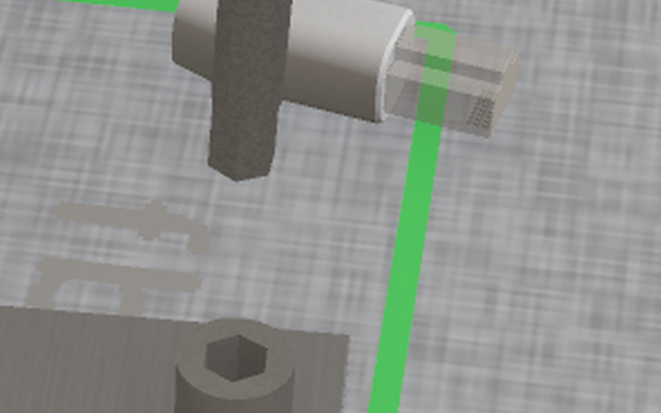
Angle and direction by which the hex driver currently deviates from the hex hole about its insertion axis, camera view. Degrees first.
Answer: 5° clockwise

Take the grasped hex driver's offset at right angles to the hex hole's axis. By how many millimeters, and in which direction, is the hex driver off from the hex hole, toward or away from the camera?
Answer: 0.6 mm away from the camera

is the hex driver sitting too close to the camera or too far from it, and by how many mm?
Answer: too far from the camera, 0.6 mm

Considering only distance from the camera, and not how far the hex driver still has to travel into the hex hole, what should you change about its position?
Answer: Move it closer to the camera

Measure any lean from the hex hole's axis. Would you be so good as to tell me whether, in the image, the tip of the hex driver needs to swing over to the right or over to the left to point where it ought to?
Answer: It needs to swing 2° over to the right.

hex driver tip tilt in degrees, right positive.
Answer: -2
